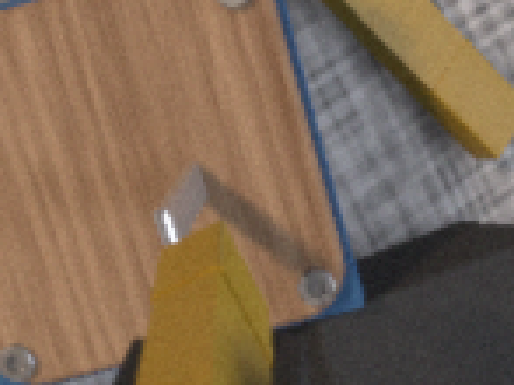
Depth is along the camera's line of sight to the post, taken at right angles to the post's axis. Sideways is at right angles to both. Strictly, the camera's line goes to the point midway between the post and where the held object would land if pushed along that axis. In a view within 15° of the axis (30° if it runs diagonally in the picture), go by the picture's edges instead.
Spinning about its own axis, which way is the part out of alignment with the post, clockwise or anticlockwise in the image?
It's out anticlockwise.
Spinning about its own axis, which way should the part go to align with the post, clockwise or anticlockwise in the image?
It should go clockwise.
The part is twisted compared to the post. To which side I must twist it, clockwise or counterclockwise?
Clockwise
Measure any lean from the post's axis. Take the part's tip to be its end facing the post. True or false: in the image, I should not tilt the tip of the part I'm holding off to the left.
True
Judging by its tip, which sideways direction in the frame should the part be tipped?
Right
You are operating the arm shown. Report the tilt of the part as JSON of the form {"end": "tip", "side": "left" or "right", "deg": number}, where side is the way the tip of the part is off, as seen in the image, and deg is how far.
{"end": "tip", "side": "left", "deg": 5}
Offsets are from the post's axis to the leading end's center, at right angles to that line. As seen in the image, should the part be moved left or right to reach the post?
Left
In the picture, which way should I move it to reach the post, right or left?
left
